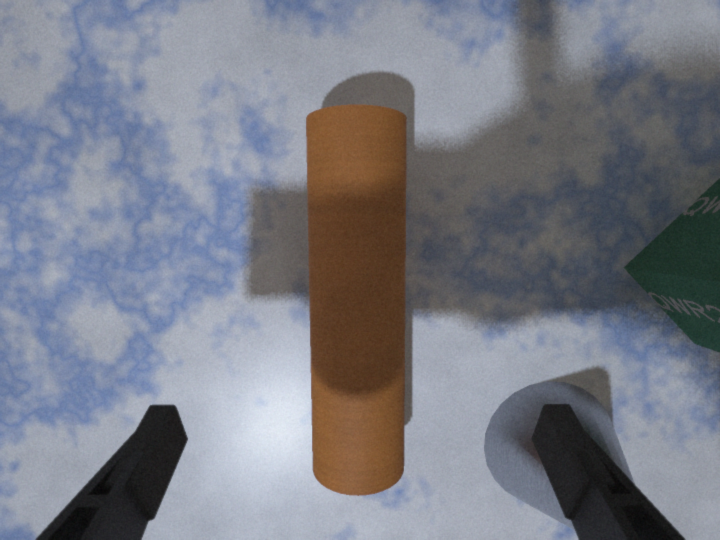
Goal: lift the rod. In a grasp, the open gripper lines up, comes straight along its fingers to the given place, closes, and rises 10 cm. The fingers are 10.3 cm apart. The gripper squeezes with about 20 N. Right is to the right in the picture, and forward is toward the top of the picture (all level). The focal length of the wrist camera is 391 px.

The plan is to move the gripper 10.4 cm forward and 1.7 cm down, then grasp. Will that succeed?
No
